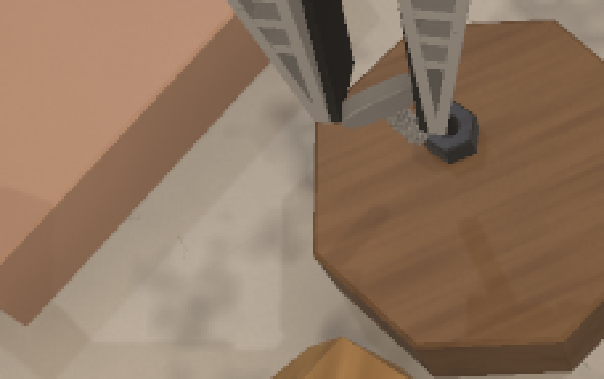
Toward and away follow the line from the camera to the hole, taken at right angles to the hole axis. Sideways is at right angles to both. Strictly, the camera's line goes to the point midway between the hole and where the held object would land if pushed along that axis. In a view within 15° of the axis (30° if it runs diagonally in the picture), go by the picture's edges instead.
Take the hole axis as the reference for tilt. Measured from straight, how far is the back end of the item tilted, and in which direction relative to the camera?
13°, toward the camera

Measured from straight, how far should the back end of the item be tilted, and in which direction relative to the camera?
13°, away from the camera

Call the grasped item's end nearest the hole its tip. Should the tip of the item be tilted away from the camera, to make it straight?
No

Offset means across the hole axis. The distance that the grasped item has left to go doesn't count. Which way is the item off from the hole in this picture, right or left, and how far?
Left, 5.6 mm

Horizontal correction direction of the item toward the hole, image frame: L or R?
R

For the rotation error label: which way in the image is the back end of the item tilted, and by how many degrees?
Left, 5°

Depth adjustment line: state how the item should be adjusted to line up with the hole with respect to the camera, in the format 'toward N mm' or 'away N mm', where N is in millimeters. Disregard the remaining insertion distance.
away 5.8 mm
